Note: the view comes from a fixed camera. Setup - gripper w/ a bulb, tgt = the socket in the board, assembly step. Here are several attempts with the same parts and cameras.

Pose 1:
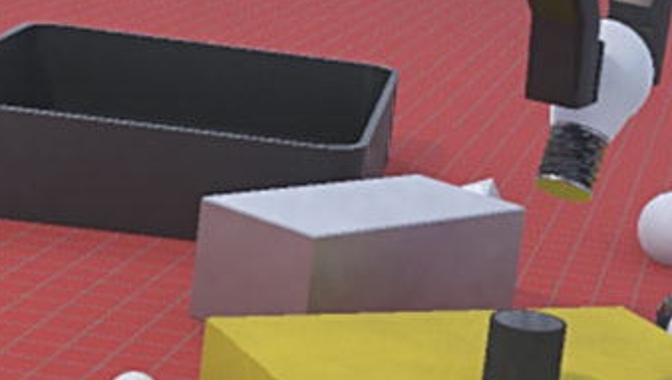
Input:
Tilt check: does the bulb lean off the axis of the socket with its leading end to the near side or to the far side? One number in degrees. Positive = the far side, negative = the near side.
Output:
-28
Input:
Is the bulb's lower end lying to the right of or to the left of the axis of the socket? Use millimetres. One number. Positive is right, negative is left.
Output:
3.7
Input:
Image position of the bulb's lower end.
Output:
[562, 190]
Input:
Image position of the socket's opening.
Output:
[528, 320]
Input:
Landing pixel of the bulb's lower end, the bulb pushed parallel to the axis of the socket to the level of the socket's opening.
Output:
[544, 324]
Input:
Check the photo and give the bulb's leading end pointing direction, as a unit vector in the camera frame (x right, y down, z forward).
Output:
[-0.26, 0.90, -0.36]
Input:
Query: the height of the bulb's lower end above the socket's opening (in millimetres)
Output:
31.1 mm

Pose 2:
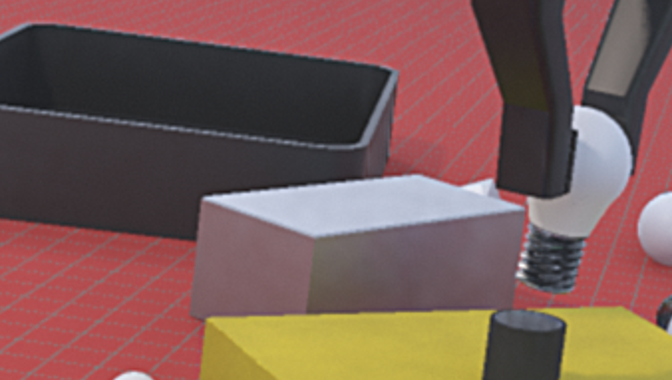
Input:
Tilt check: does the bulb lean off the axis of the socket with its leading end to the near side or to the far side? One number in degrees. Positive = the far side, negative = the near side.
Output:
3
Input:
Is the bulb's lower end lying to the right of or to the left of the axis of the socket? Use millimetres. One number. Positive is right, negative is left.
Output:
2.4
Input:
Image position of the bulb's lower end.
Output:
[544, 283]
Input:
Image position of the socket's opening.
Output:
[528, 320]
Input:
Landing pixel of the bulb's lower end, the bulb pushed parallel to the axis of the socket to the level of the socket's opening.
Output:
[539, 321]
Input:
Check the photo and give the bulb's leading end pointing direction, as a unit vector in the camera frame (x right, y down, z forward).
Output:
[-0.26, 0.95, 0.17]
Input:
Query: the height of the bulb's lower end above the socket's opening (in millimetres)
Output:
8.9 mm
